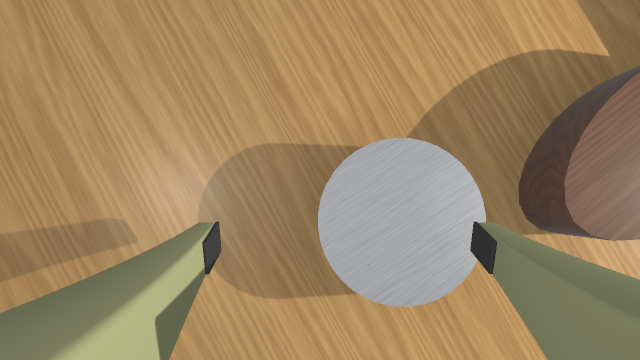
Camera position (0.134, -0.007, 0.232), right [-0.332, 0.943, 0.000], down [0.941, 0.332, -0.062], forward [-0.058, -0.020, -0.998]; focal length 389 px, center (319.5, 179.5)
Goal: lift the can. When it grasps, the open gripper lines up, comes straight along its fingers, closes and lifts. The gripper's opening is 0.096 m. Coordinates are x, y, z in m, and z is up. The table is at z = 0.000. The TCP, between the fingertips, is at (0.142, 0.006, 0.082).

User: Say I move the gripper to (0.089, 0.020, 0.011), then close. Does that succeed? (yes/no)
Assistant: no

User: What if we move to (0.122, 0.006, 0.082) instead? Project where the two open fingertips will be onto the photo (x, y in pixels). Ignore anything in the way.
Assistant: (238, 186) and (487, 186)

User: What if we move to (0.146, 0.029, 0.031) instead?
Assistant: (284, 250) and (472, 249)

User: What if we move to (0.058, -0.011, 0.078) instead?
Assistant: (255, 26) and (491, 26)

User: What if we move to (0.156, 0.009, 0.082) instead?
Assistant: (214, 273) and (467, 273)

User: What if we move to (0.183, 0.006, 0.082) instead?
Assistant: (183, 338) and (438, 338)

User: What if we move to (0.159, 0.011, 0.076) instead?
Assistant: (222, 279) and (464, 278)

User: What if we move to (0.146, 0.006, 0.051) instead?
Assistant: (234, 239) and (442, 239)

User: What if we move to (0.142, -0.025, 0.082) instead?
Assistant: (145, 209) and (395, 209)
